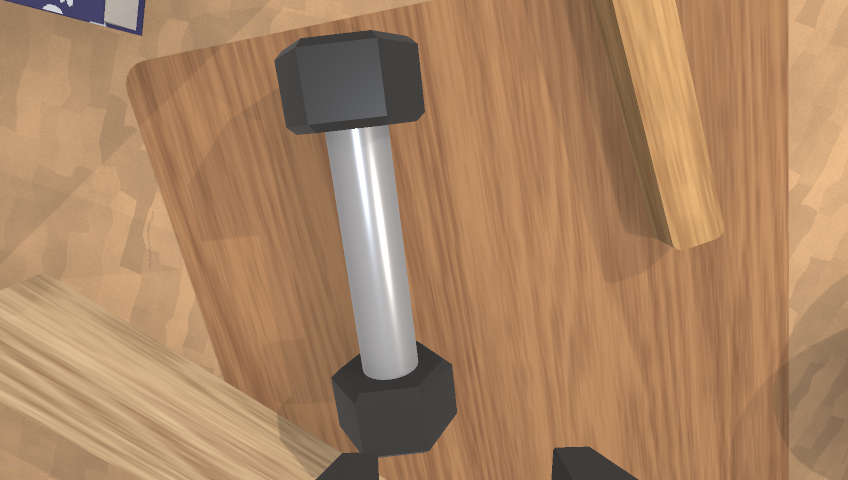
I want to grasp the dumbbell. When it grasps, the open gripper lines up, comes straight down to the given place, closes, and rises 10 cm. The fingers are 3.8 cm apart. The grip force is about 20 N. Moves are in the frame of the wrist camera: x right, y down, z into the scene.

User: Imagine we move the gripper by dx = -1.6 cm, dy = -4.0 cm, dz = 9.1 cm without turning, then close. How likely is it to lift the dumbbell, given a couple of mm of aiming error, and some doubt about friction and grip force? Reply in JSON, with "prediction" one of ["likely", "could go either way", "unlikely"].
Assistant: {"prediction": "unlikely"}

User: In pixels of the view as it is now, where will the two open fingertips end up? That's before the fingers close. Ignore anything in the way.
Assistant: (360, 267) and (453, 266)

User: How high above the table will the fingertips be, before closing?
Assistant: 2.2 cm
